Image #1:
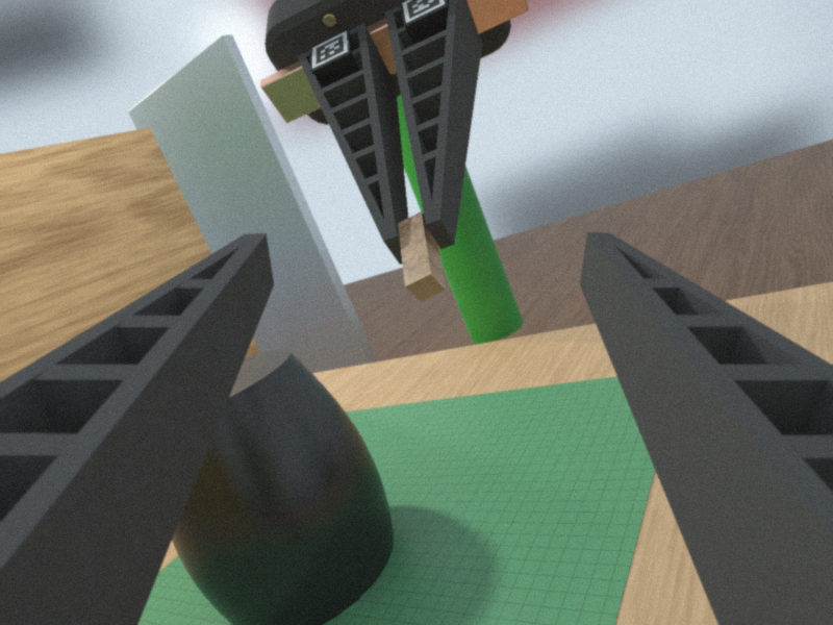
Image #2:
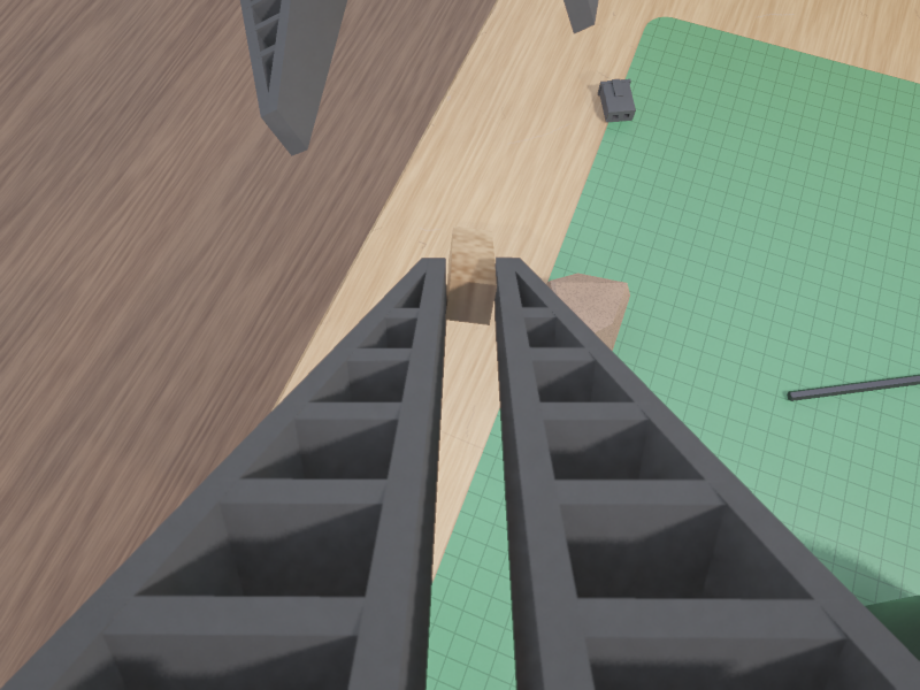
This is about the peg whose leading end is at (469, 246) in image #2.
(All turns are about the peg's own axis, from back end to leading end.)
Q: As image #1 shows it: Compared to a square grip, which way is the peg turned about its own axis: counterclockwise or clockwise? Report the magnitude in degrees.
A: 8° counterclockwise
